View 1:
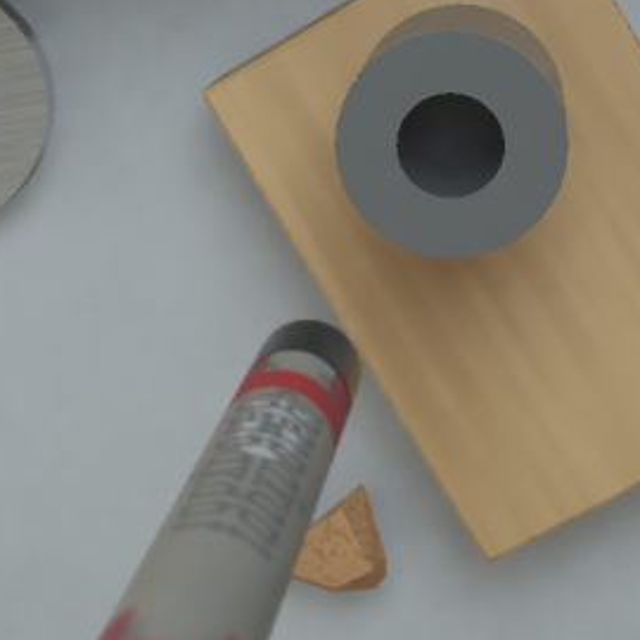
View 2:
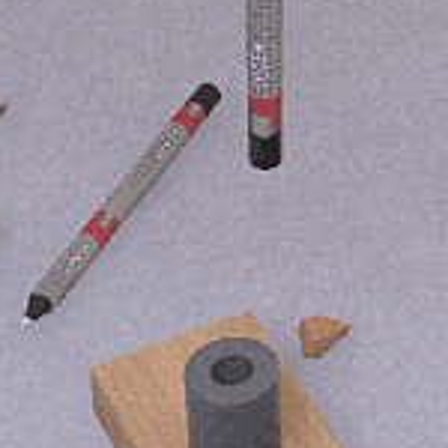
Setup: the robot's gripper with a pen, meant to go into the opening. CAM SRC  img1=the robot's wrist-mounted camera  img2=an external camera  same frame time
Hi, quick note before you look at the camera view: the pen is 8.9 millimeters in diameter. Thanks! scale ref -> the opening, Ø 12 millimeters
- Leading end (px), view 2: (265, 161)
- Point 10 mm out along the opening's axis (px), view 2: (230, 343)
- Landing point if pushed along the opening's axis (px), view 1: (363, 226)
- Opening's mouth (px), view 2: (232, 370)
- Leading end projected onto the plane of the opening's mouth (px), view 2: (271, 346)
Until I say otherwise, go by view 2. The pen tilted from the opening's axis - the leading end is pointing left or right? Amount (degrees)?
1° left
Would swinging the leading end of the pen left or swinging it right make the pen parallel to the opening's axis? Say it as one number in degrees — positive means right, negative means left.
1
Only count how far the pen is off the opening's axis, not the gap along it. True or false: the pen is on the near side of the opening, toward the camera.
False
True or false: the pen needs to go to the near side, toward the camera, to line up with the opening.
True
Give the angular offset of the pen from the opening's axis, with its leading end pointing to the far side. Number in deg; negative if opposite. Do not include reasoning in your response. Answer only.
0
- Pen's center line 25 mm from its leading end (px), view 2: (265, 86)
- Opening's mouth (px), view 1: (450, 145)
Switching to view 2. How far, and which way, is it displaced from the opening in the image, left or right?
11.0 mm right
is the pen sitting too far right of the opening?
yes
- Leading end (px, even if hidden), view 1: (309, 367)
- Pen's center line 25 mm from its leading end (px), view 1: (273, 446)
